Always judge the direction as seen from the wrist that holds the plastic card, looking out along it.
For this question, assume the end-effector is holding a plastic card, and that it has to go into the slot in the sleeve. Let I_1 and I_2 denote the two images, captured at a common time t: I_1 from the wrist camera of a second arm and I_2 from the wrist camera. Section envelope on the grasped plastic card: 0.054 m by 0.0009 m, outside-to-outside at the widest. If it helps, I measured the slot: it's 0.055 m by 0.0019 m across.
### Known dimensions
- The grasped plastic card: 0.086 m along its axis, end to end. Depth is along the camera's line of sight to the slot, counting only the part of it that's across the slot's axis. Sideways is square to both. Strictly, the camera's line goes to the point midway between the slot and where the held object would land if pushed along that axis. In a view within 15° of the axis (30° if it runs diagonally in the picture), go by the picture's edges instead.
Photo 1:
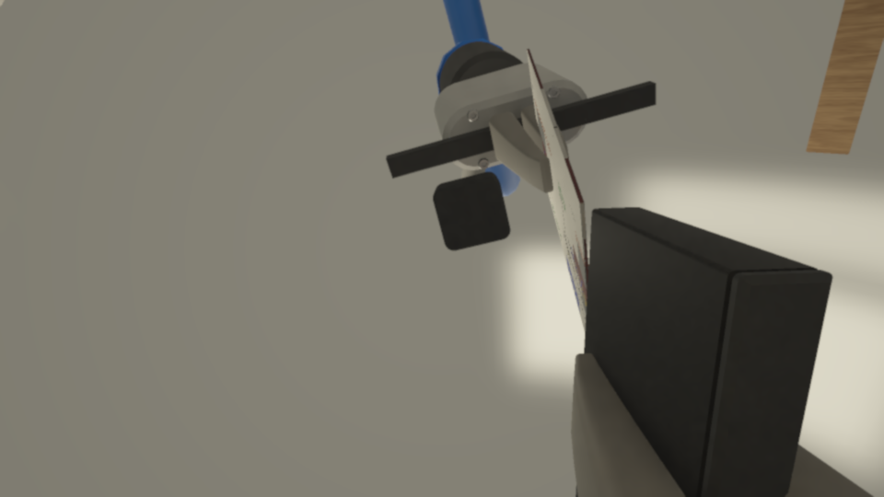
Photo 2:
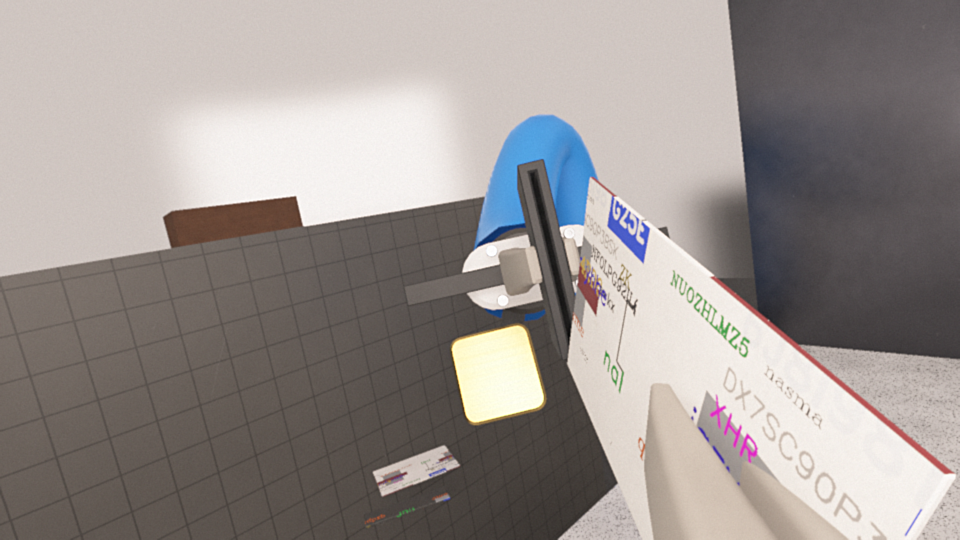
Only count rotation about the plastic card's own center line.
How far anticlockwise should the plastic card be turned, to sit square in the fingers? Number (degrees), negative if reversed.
+2

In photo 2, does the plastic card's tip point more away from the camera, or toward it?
Away
